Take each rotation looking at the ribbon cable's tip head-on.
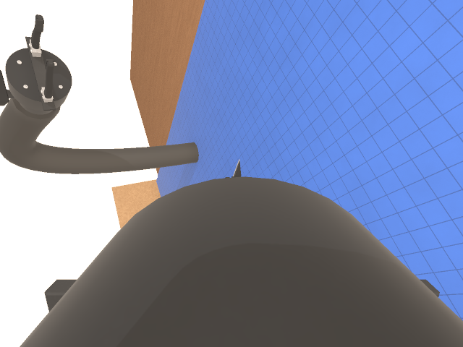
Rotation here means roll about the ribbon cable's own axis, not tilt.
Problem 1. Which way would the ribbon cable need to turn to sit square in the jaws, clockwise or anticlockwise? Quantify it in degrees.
clockwise, 19 deg
